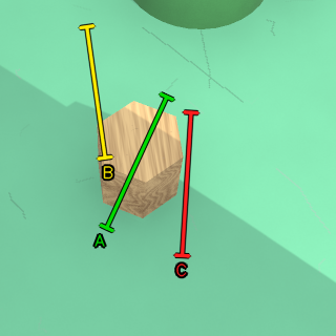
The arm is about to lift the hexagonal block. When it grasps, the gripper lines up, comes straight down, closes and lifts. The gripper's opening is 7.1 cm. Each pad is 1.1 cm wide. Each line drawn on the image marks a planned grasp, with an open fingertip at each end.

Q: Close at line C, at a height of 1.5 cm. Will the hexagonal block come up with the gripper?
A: No
